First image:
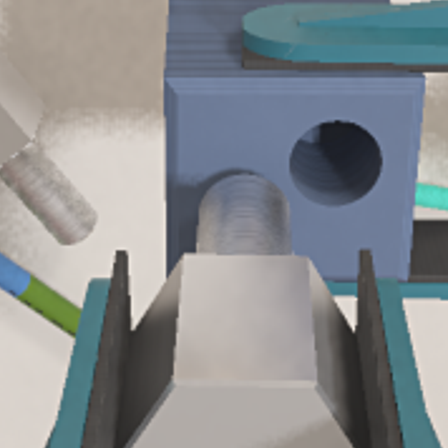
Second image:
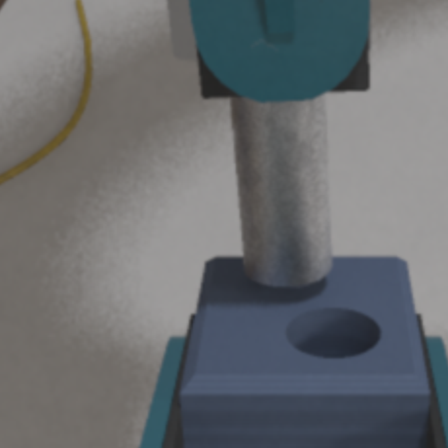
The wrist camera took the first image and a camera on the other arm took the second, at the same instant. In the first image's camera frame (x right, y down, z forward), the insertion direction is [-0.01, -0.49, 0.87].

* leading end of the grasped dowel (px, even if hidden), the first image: x=244, y=212
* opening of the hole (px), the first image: x=335, y=164
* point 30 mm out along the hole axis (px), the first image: x=358, y=262
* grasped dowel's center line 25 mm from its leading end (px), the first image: x=244, y=305
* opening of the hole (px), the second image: x=333, y=332
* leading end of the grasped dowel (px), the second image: x=288, y=271
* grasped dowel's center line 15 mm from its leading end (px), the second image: x=282, y=174
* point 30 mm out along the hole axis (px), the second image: x=336, y=121
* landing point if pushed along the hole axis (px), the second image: x=288, y=286
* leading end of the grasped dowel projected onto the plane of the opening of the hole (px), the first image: x=244, y=205
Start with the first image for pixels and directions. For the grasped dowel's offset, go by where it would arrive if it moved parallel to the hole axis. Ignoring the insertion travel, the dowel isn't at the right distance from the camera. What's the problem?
It's too far from the camera.
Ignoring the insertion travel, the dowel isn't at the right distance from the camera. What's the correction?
Bring it closer to the camera.
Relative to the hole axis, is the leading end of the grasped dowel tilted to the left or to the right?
right
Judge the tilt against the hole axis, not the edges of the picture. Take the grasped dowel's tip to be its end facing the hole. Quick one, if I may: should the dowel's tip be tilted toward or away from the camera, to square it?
Away
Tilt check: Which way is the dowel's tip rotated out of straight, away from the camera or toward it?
The tip is rotated 2° toward the camera.
